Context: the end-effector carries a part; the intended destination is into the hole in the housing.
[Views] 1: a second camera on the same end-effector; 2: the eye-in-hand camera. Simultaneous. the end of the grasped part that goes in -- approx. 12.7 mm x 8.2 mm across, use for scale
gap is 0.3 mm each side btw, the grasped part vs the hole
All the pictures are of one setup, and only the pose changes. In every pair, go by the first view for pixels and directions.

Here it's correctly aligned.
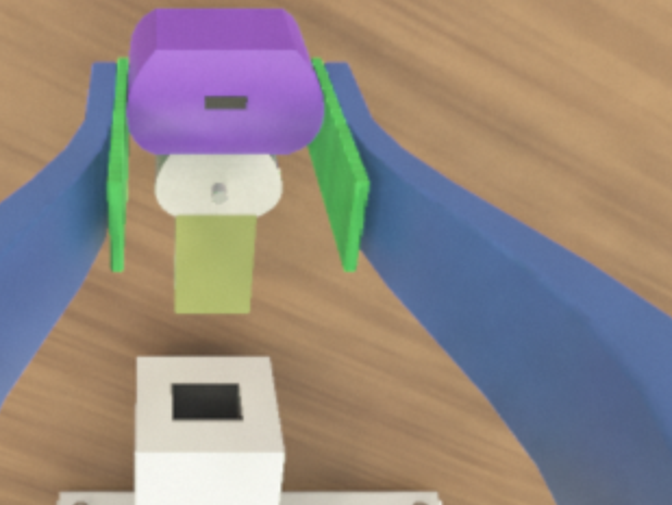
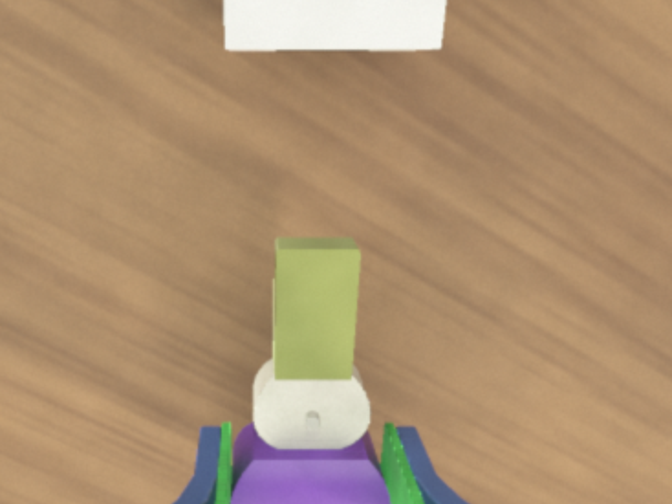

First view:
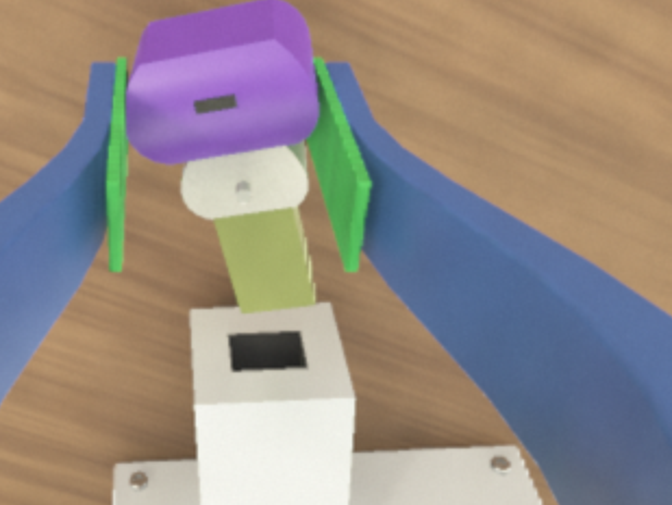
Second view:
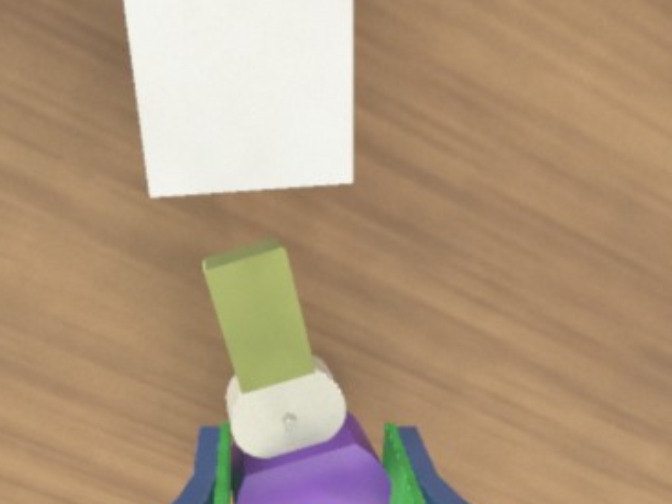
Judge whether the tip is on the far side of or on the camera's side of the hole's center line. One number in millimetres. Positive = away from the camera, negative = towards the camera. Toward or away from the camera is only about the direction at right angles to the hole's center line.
2.4

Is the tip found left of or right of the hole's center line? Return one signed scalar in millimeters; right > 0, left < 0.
2.0
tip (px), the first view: (278, 293)

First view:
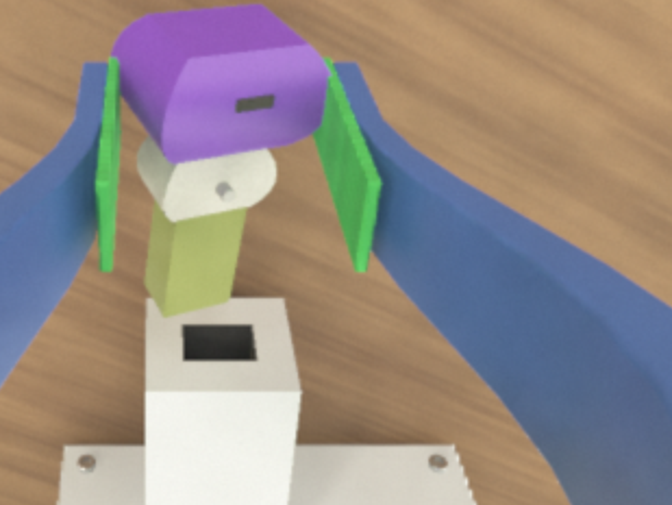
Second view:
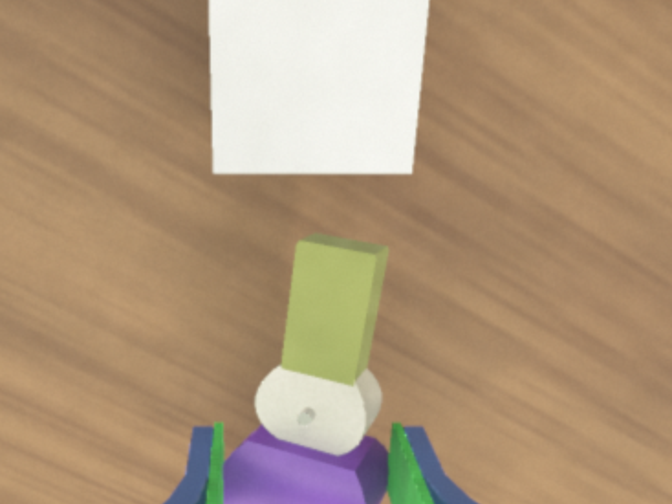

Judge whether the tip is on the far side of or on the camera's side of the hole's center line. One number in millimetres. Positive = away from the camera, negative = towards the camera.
-0.6

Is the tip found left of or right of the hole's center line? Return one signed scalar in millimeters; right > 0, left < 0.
-6.1
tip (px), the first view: (186, 294)
